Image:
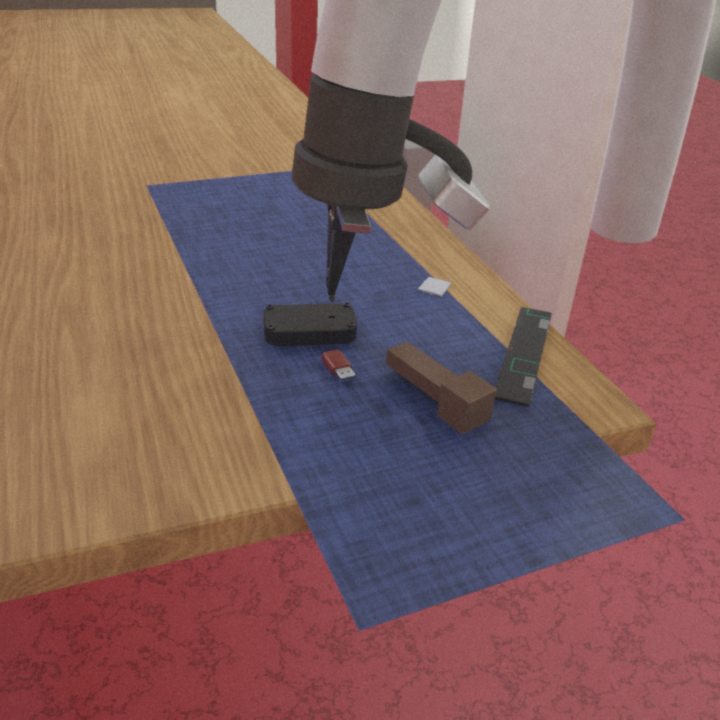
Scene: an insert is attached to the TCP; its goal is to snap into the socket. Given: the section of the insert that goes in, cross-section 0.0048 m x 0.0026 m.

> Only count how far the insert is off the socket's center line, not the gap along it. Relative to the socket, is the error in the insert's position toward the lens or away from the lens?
Away from the lens
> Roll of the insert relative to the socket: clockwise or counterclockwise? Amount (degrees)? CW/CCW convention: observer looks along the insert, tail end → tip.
Hard to tell from this view: probably between 55.0° clockwise and 24.0° counterclockwise. I'd look again from closer, or from another side.
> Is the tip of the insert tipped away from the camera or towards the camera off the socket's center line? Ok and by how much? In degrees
Can't tell exactly from this view: probably between 39.0° towards and 8.0° away. I'd look again from closer, or from another side.
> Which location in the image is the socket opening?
(332, 316)
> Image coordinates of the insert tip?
(331, 301)
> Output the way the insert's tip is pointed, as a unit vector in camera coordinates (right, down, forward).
[-0.04, 0.80, 0.60]
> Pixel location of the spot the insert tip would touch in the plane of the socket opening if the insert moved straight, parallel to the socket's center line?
(331, 312)
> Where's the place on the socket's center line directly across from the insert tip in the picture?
(332, 305)
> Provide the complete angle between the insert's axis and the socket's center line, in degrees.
2.2
